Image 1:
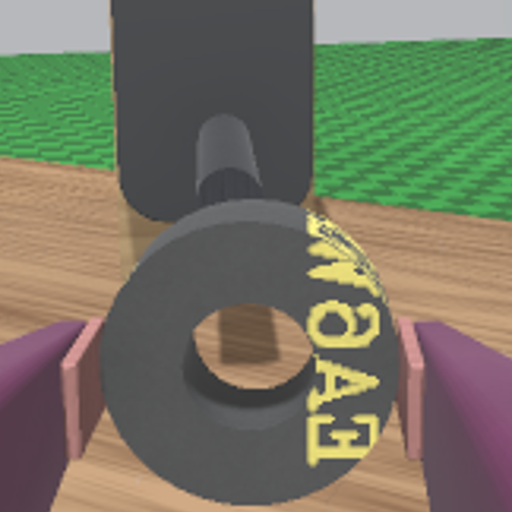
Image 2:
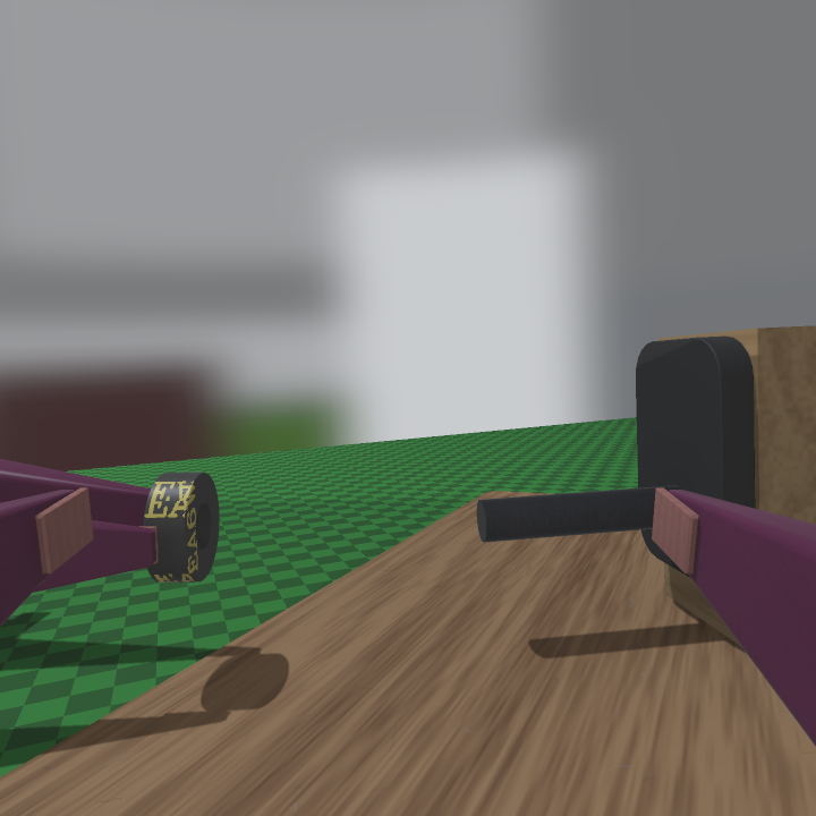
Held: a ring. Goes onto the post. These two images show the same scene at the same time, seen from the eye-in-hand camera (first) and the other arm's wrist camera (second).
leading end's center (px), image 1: [255, 332]
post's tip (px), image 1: [229, 200]
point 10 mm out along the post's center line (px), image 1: [230, 213]
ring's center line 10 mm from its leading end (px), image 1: [250, 363]
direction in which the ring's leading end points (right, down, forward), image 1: [0.00, -0.19, 0.98]
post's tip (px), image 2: [481, 520]
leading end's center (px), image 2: [203, 526]
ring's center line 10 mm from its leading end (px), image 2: [169, 526]
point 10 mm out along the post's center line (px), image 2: [449, 523]
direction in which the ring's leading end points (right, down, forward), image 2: [1.00, -0.01, 0.01]
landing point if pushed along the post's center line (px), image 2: [481, 505]
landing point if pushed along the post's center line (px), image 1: [235, 175]
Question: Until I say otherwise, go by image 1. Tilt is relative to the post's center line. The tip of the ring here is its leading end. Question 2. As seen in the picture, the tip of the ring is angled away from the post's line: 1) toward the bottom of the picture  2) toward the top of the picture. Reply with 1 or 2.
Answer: 1
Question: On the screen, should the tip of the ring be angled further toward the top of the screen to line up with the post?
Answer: Yes
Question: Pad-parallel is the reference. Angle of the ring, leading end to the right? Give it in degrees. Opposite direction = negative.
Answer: 0
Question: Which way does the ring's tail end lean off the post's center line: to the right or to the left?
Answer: left
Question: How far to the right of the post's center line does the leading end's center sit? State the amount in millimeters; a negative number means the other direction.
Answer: +1
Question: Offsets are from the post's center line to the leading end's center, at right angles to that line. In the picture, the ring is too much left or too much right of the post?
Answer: Too much right
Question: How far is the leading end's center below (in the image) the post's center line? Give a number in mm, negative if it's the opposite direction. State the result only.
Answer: -5
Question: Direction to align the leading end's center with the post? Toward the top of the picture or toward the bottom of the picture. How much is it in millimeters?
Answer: down, 5 mm
